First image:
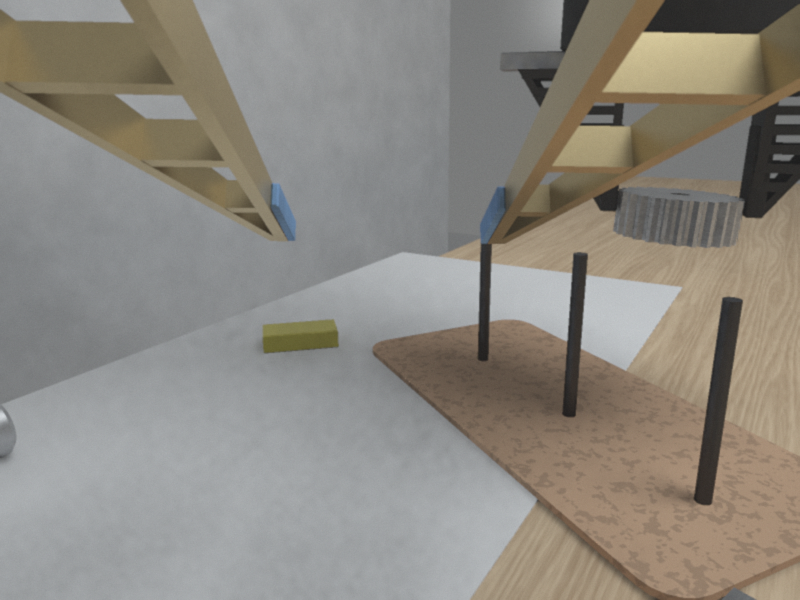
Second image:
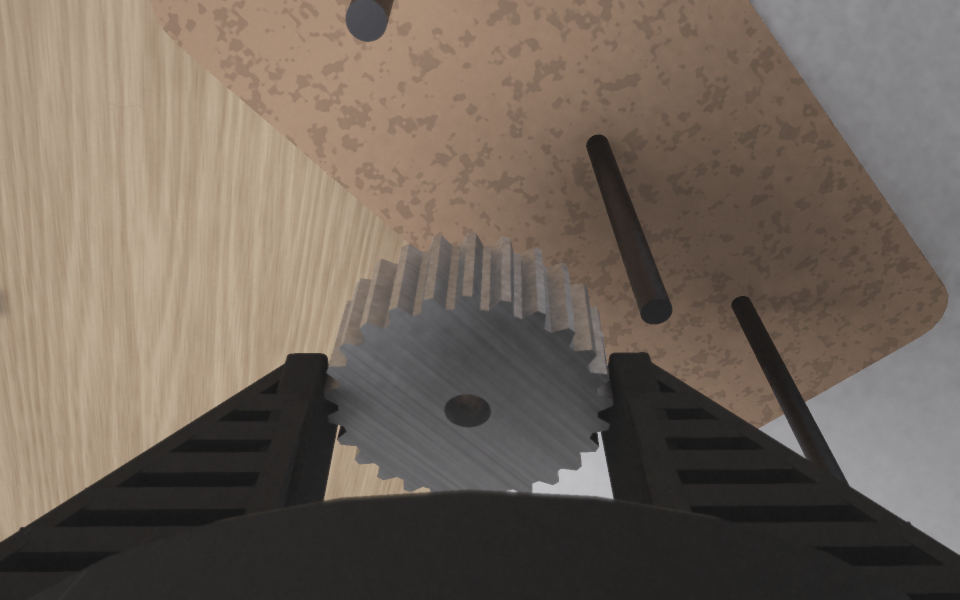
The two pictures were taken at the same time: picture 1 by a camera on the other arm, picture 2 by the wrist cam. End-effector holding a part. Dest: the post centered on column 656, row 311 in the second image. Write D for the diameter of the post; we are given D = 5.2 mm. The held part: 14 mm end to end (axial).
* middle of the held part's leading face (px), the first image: [672, 235]
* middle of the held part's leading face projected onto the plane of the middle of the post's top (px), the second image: [470, 310]
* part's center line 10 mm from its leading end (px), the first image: [677, 206]
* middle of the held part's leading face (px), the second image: [471, 343]
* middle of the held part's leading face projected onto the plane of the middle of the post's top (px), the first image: [670, 259]
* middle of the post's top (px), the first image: [580, 253]
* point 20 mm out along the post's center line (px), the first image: [584, 198]
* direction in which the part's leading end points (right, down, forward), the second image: [0.03, -0.61, 0.79]

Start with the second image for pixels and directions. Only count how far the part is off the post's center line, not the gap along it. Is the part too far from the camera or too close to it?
Too close to the camera, by 7.0 mm.
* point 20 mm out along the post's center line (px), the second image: [686, 397]
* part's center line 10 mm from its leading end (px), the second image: [468, 389]
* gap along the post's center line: 0.0082 m
